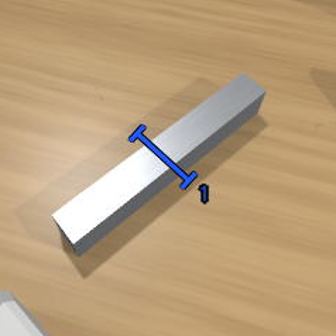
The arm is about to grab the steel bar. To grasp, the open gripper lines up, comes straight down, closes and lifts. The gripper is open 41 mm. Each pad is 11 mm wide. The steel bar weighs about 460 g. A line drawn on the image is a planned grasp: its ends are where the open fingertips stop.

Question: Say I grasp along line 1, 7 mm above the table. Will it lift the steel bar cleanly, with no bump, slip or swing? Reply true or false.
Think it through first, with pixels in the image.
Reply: Open fingertips: (137, 133) and (188, 180)
Way in: clear.
The fingers overlap it by 16 mm from their tips.
Width at the pads: 18 mm
Once gripped, the pads press on it head-on.
Weight: about 460 g
Center of mass: (167, 157), 0 mm horizontally from the middle of where it's gripped
The pads can hold that.
Answer: true
